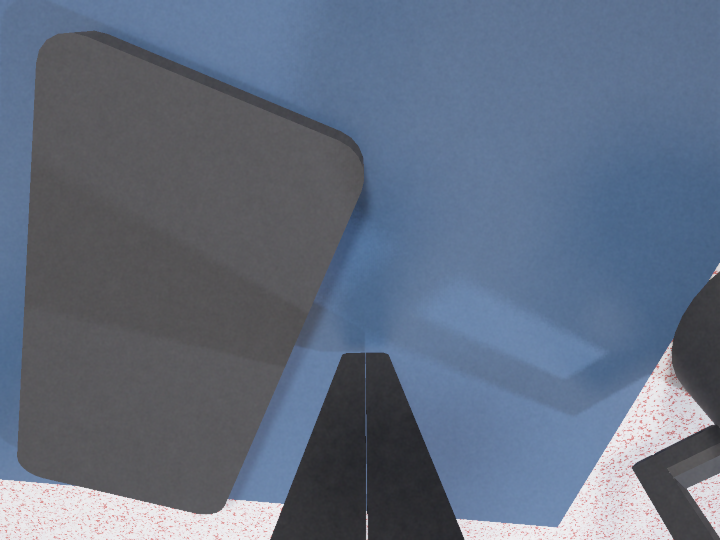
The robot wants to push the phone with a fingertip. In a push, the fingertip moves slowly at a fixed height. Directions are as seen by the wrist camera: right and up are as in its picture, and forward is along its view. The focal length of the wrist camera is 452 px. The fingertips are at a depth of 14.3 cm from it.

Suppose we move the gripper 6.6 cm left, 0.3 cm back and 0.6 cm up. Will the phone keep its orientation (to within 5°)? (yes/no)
yes
